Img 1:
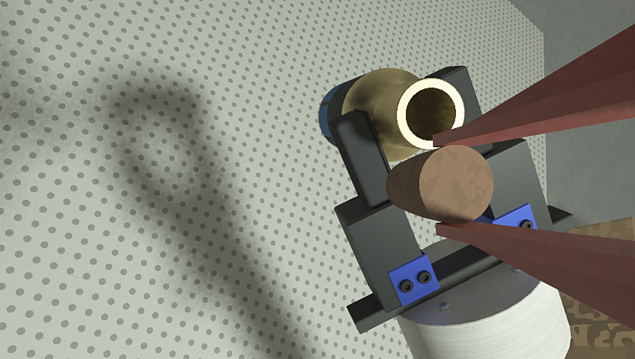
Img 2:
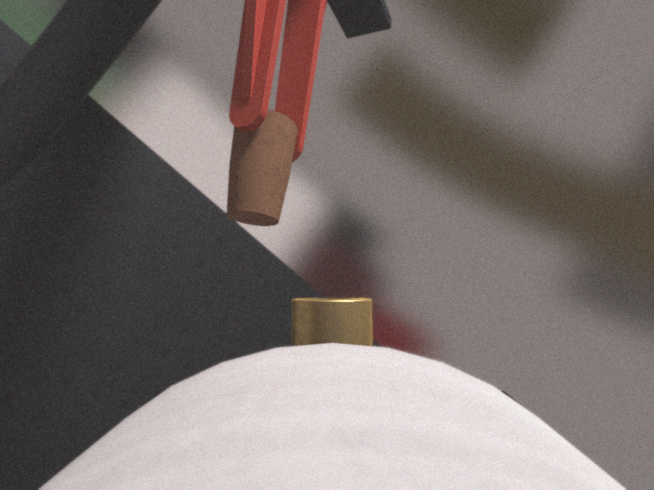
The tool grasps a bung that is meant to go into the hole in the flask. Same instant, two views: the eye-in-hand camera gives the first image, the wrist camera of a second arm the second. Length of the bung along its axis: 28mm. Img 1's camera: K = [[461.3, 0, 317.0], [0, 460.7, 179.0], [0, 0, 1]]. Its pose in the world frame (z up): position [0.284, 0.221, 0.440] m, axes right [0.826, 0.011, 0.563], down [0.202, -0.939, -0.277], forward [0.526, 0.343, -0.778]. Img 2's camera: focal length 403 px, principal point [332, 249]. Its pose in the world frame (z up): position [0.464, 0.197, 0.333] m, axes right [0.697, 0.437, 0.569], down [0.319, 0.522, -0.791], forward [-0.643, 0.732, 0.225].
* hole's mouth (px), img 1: [430, 114]
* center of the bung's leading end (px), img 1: [409, 185]
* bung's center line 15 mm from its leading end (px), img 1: [432, 185]
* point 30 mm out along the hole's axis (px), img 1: [473, 113]
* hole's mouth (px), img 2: [331, 298]
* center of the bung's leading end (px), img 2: [252, 218]
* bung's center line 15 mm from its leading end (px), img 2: [260, 168]
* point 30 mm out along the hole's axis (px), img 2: [331, 200]
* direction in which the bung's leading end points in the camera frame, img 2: [-0.10, 0.97, -0.21]
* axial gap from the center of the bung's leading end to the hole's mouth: 22.3 mm
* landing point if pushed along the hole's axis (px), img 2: [251, 300]
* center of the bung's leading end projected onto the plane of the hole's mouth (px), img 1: [387, 176]

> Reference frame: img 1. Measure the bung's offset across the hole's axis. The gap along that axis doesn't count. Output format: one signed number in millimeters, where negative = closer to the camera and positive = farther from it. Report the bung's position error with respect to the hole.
-11.0

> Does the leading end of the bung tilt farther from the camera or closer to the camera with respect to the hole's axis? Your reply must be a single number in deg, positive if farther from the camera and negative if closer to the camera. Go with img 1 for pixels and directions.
-1

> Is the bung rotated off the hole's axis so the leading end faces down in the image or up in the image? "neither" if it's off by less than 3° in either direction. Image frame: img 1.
down

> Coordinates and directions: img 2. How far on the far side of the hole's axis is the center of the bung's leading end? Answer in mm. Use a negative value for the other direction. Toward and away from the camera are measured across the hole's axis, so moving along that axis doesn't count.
-10.4

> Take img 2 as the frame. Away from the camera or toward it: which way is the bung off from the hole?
toward

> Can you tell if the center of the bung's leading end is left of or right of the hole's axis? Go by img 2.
left

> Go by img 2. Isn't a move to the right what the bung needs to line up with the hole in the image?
Yes
